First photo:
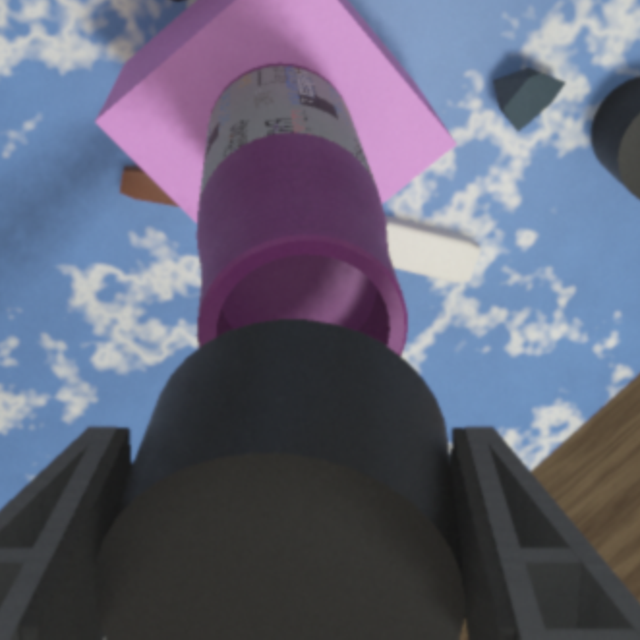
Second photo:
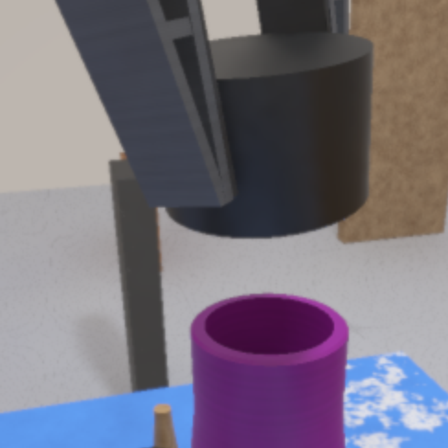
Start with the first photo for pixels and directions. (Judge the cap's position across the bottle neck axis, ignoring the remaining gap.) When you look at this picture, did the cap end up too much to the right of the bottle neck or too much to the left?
left

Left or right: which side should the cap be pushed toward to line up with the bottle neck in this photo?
right

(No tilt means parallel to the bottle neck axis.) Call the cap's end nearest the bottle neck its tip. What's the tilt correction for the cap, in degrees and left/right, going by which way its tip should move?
8° left
